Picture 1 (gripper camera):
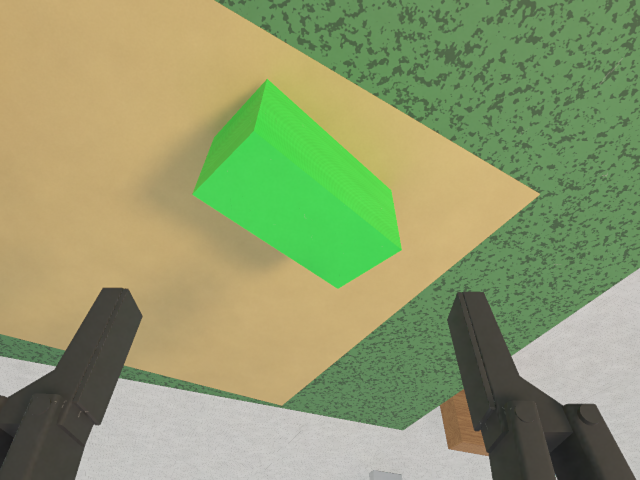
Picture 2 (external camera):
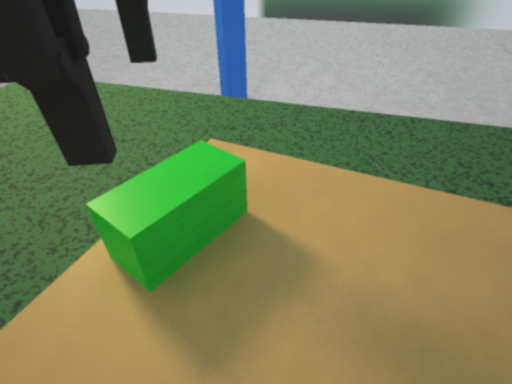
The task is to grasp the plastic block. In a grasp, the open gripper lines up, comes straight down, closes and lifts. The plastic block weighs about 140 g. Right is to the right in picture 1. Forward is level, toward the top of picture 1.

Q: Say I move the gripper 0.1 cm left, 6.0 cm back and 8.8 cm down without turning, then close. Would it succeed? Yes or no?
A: No

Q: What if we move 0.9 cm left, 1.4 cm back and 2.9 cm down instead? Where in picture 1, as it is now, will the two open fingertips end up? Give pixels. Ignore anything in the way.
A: [149, 264] and [405, 267]

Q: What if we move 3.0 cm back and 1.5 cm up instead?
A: [149, 388] and [441, 392]
